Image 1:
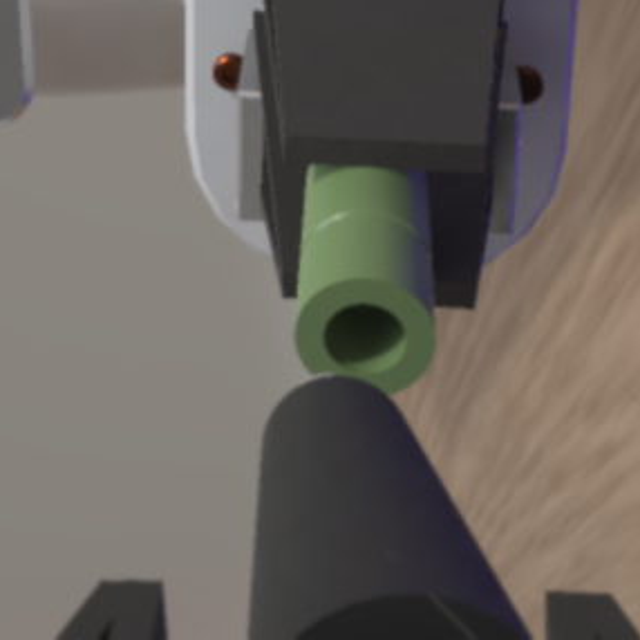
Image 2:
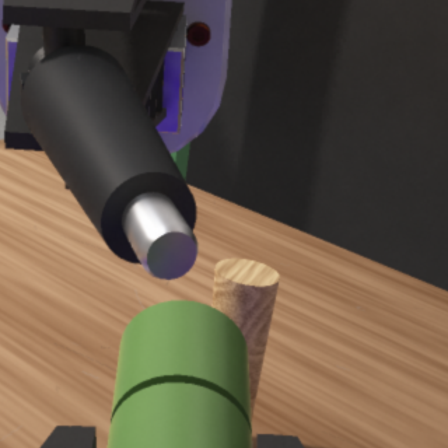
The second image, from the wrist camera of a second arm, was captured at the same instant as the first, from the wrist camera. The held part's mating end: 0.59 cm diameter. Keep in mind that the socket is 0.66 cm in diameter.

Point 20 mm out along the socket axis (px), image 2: (188, 225)
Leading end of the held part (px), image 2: (171, 255)
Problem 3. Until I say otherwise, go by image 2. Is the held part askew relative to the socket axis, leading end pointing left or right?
Right
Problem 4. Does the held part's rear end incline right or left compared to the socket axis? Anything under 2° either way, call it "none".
Left
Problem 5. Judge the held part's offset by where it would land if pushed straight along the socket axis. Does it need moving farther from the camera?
Yes.
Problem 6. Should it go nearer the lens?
No
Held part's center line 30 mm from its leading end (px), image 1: (371, 600)
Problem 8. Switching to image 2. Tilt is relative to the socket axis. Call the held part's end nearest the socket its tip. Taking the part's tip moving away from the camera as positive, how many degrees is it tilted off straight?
-7°
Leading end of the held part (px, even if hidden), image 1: (327, 409)
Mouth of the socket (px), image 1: (364, 338)
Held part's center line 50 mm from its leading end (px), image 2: (70, 89)
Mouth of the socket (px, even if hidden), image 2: (183, 353)
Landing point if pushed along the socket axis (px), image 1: (331, 322)
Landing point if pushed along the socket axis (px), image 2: (167, 327)
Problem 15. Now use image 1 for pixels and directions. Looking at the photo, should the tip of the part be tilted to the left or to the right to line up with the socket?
To the right.
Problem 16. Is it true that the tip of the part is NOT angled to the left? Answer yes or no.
no
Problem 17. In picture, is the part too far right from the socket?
No
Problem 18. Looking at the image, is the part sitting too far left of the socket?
Yes
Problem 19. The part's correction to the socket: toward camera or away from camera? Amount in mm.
Away from camera, 1 mm.
